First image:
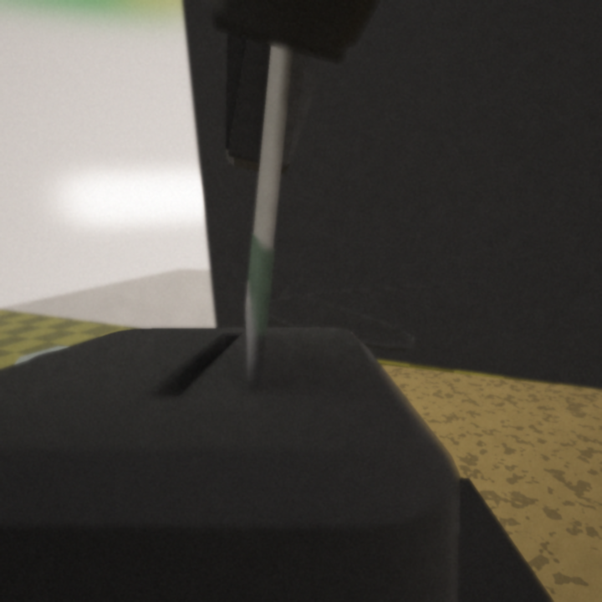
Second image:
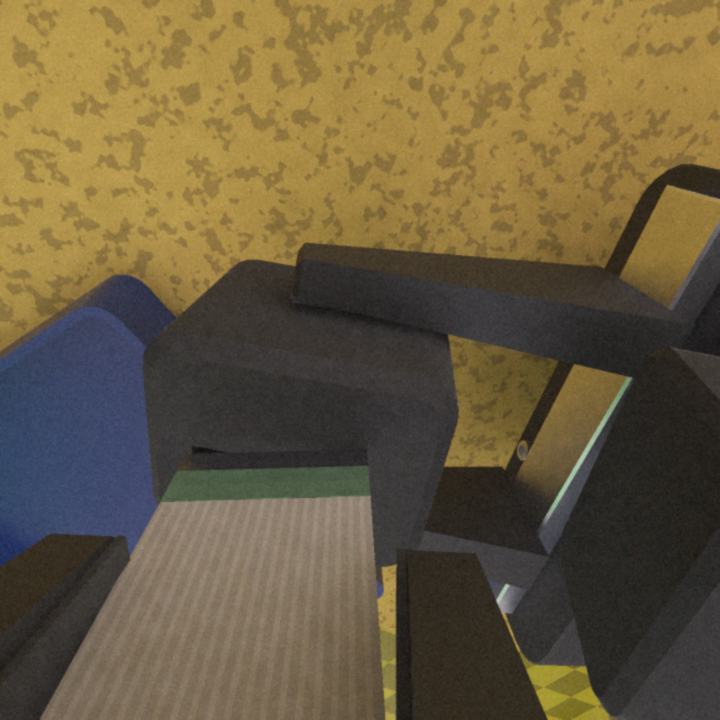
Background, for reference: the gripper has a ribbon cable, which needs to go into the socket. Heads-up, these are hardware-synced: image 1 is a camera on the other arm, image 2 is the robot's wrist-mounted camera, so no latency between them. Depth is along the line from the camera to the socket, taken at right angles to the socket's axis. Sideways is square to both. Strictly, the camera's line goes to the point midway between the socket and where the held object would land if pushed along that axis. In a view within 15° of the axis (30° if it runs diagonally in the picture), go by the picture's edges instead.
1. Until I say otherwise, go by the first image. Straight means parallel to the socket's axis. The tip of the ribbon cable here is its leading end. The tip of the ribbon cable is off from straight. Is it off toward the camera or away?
away

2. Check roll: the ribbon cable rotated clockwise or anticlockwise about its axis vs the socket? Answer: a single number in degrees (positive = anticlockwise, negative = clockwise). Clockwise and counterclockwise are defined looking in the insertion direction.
10

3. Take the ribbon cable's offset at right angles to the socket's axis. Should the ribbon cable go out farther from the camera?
Yes

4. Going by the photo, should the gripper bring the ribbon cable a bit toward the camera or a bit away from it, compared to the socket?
A bit away from the camera, 1 mm.

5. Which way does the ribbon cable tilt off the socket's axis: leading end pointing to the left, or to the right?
Left

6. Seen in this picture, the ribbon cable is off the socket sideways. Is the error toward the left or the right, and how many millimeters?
Toward the right, 4 mm

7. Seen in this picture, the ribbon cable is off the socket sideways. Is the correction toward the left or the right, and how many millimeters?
Toward the left, 4 mm
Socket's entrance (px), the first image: [208, 354]
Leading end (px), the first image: [250, 336]
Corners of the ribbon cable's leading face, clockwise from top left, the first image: [245, 309], [250, 310], [259, 386], [249, 386]
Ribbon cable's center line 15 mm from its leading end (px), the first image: [265, 186]
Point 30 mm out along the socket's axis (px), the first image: [201, 49]
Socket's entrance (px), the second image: [278, 468]
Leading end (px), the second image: [277, 453]
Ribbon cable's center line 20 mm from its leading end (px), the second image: [249, 565]
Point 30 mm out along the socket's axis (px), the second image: [196, 689]
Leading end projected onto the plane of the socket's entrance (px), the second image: [280, 445]
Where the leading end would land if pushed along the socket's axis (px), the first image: [250, 354]
